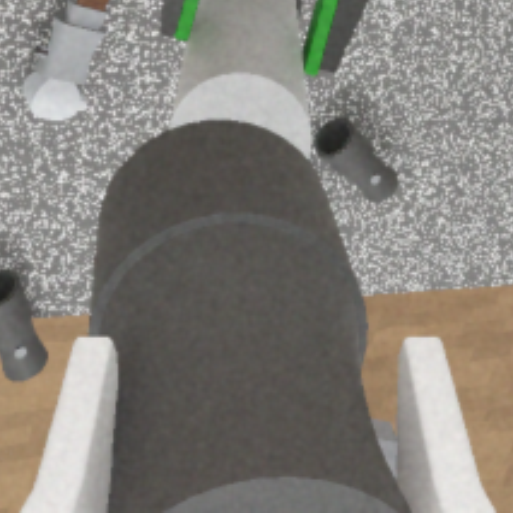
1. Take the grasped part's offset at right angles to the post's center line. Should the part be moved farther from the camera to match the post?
Yes
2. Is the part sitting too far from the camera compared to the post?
No
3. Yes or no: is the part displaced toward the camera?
Yes
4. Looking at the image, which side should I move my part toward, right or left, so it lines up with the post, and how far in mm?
Right, 2.5 mm
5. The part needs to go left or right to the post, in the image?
Right
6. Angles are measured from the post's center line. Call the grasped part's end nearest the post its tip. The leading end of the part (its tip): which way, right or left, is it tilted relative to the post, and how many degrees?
Left, 6°
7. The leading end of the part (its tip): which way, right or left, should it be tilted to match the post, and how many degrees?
Right, 6°
